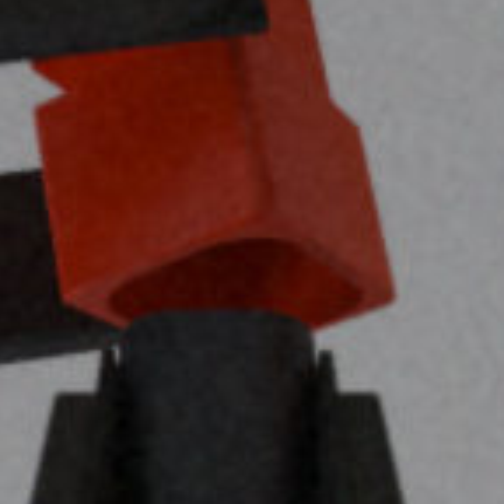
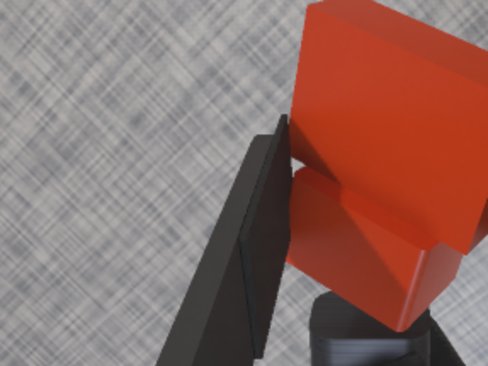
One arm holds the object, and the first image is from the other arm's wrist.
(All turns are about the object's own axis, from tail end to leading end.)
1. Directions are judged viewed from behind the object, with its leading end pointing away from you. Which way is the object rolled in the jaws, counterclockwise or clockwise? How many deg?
Clockwise, 32°
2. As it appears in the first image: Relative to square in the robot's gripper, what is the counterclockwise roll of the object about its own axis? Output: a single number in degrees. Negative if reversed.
32
